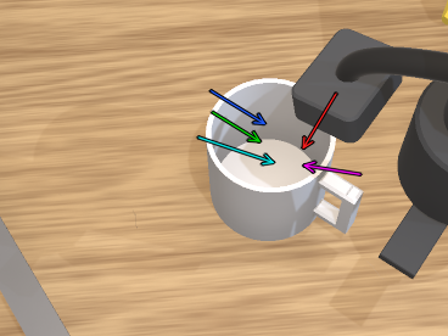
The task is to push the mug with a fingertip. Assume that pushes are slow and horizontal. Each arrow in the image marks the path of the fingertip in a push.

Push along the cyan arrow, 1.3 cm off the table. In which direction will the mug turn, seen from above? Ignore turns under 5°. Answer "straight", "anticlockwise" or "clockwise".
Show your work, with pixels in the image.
The push goes from [198, 137] to [273, 162].
In the image, it goes mostly right.
The center of mass is at [275, 170]. Projected to the push's height, it's at [274, 184].
The push's line passes above the center of mass.
Pushing right, above the center of mass, turns it clockwise.
Answer: clockwise
